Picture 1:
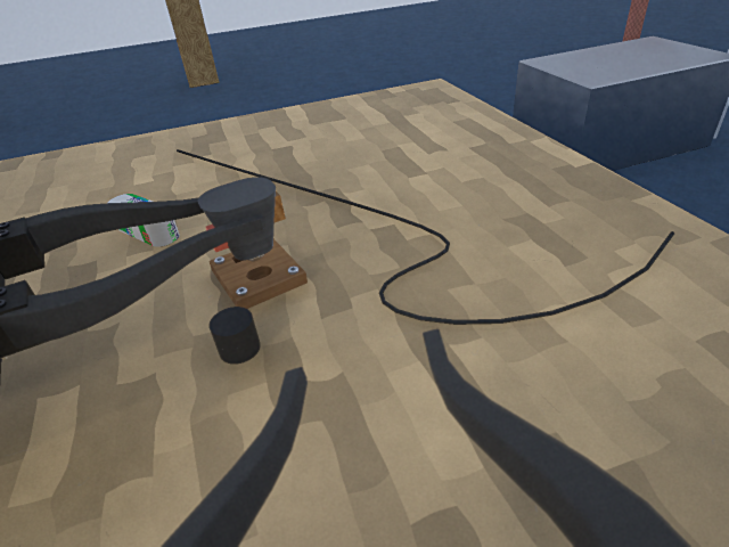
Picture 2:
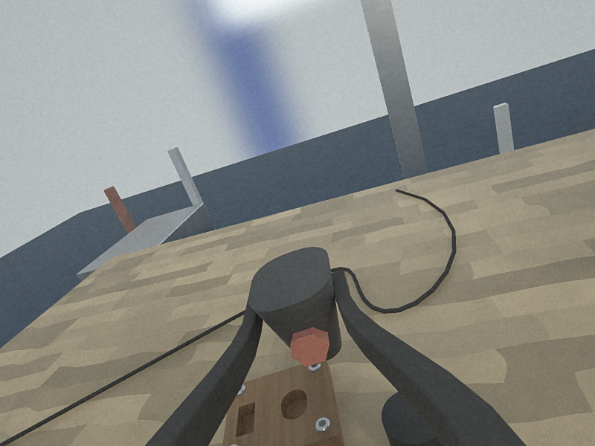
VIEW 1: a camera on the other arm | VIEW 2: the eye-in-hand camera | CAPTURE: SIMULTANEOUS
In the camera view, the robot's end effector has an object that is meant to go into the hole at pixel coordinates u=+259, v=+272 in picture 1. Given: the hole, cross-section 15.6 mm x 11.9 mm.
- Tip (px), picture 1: [255, 258]
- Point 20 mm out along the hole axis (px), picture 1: [252, 245]
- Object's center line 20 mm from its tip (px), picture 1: [246, 226]
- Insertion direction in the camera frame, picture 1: [0.07, 0.79, 0.61]
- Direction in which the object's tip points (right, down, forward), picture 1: [0.11, 0.80, 0.59]
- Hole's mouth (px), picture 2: [294, 404]
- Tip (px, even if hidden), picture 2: [325, 354]
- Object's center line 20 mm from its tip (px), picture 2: [307, 315]
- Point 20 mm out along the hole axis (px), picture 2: [278, 369]
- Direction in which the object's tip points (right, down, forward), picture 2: [0.36, 0.86, 0.37]
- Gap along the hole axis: 24.9 mm
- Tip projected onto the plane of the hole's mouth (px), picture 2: [343, 399]
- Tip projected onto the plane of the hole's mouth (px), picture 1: [265, 294]
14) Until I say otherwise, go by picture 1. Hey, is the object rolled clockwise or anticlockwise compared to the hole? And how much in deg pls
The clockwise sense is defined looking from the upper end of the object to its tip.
3.1° clockwise
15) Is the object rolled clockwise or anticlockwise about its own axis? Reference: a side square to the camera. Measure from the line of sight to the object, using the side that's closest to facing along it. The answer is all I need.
Anticlockwise
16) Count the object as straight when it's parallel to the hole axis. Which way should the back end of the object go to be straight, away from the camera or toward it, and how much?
Toward the camera, 2.1 degrees.
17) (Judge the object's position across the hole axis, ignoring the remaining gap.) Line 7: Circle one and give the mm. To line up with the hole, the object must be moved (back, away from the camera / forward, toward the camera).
Back, away from the camera, 22.1 mm
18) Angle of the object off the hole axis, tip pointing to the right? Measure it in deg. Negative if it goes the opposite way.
1.4
